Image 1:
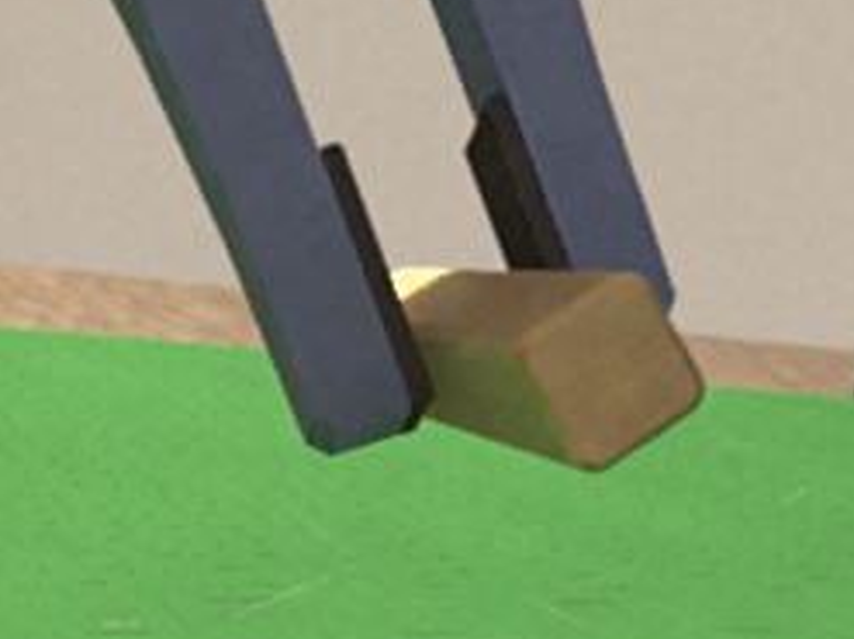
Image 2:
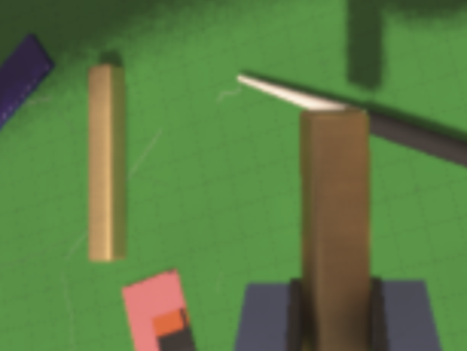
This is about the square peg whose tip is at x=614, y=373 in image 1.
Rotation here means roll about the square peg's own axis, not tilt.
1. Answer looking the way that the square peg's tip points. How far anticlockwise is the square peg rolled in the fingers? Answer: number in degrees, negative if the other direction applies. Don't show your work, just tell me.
-15
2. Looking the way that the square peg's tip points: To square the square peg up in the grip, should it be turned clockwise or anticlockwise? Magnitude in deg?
Anticlockwise, 15°
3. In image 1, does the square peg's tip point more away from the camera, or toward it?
Toward
